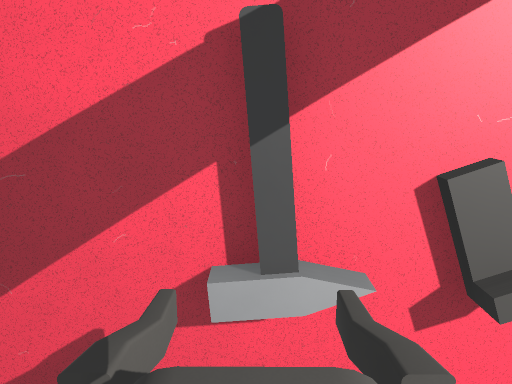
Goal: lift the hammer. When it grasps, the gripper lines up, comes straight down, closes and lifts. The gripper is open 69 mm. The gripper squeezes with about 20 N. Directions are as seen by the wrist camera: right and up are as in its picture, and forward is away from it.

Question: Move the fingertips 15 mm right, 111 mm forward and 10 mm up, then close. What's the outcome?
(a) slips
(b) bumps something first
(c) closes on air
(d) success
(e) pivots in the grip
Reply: c
